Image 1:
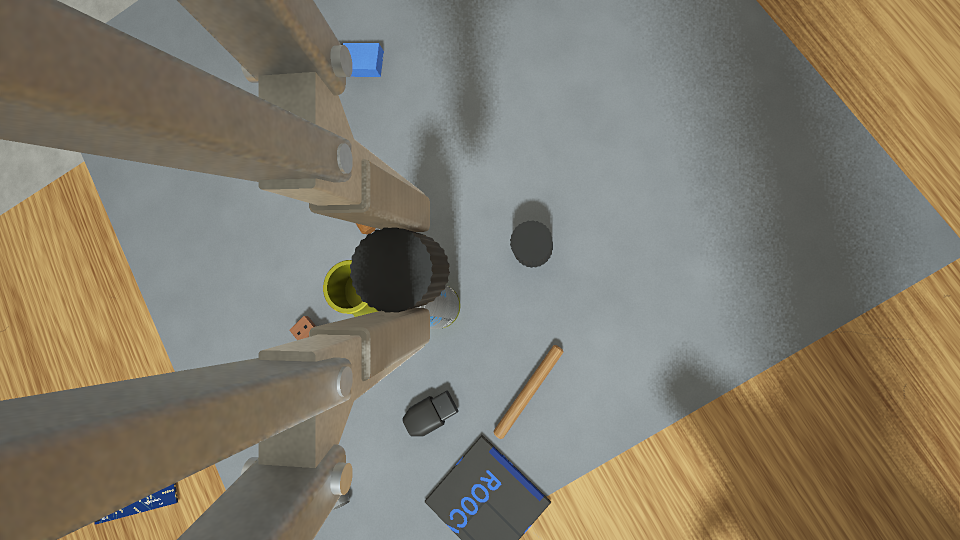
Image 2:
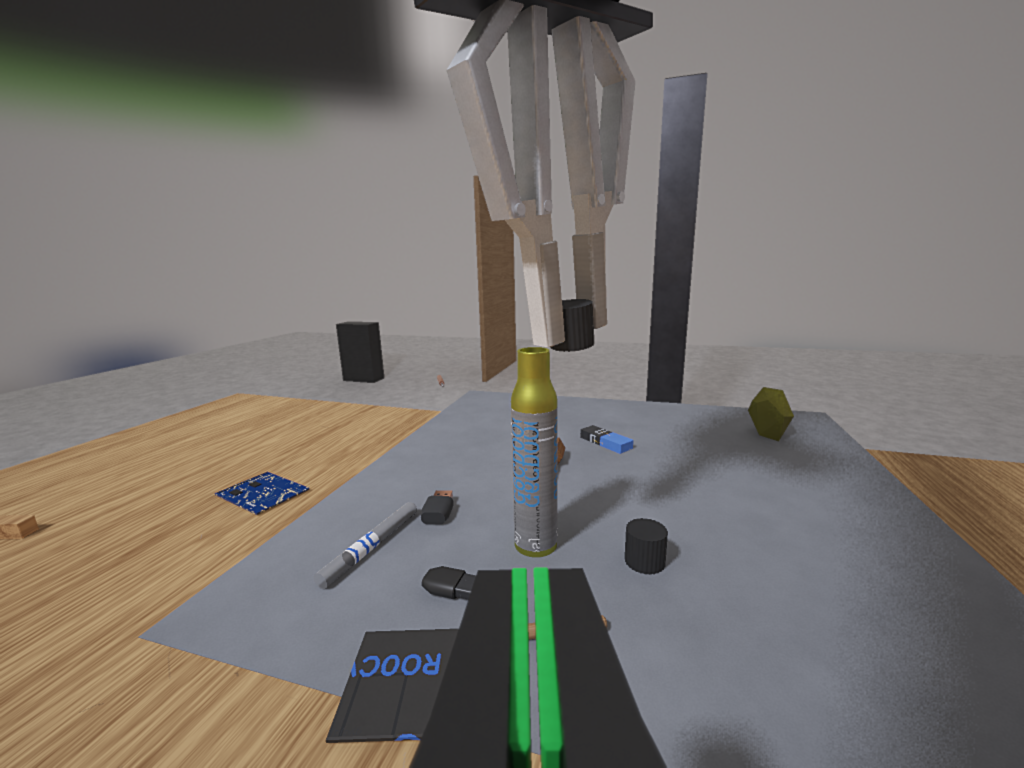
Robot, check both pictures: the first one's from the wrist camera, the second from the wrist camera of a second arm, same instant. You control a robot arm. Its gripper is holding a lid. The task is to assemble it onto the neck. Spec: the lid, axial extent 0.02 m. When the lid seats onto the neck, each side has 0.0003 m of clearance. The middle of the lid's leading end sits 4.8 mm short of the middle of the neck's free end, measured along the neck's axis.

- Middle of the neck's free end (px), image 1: (347,286)
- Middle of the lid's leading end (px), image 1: (413,269)
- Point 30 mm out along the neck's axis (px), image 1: (295,274)
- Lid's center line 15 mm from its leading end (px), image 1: (397,269)
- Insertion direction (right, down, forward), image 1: [0.15, 0.13, 0.98]
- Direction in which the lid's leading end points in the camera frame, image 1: [0.15, 0.00, 0.99]
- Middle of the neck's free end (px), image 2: (533,349)
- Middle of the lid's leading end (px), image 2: (572,344)
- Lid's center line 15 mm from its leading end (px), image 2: (570,314)
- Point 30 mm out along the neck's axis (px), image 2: (532,291)
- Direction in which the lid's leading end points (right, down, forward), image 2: [0.12, 0.93, 0.35]
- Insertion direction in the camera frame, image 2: [0.02, 0.96, 0.27]
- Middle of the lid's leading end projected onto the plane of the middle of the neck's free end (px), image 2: (572,354)
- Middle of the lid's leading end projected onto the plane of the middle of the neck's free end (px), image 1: (418,272)

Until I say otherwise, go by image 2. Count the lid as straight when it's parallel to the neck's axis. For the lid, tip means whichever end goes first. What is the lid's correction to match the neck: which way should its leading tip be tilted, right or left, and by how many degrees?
Left, 5 degrees

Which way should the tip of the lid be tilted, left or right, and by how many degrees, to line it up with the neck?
Left, 5 degrees

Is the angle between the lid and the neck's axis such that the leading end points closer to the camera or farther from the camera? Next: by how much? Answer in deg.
6 deg farther

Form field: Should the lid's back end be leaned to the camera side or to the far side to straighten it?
The back end should be leaned 6° to the far side.

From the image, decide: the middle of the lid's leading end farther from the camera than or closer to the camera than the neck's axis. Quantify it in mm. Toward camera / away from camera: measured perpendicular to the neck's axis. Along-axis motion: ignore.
12 mm closer

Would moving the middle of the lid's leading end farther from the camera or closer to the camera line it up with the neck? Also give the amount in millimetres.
12 mm farther

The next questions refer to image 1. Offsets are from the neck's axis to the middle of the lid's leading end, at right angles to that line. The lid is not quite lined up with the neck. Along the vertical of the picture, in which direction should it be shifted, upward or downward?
Downward

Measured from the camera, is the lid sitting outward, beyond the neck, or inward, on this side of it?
Inward

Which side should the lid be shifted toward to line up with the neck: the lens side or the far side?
the far side

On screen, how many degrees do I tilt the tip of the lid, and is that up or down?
7°, down
